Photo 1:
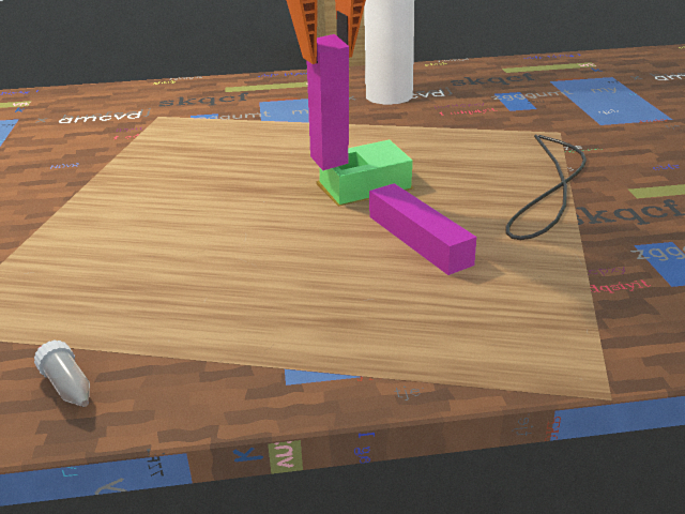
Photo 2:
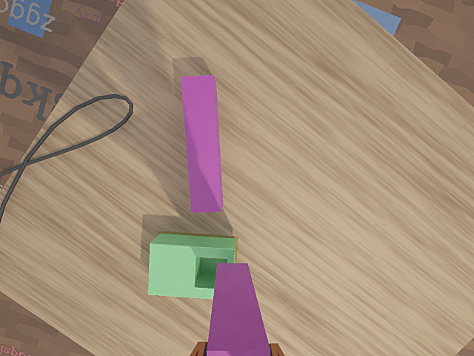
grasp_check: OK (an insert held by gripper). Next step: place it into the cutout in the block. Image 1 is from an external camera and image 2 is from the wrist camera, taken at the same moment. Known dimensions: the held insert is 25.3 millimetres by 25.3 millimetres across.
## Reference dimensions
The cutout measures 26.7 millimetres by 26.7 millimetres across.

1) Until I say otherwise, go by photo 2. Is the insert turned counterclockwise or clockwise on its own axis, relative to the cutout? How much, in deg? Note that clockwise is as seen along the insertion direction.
3° counterclockwise
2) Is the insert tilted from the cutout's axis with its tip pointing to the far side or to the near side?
far side
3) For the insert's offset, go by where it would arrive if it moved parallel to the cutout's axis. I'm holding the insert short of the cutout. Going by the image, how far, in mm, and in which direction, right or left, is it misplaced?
18.6 mm, right
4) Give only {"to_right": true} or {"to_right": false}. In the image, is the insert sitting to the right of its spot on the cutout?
{"to_right": true}
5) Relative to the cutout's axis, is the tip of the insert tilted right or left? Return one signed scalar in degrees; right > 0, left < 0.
-2
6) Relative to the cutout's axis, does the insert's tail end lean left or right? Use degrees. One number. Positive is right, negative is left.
2
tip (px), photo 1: x=329, y=159
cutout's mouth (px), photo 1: x=348, y=160
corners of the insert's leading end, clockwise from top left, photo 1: x=310, y=156, x=335, y=149, x=348, y=163, x=322, y=170
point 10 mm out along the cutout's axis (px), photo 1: x=348, y=150
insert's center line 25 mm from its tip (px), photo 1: x=328, y=135
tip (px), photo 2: x=232, y=278
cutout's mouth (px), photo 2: x=210, y=273
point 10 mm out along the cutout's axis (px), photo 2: x=209, y=278
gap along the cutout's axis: 0.43 cm
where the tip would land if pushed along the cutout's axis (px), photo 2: x=232, y=276
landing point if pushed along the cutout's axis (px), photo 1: x=329, y=164
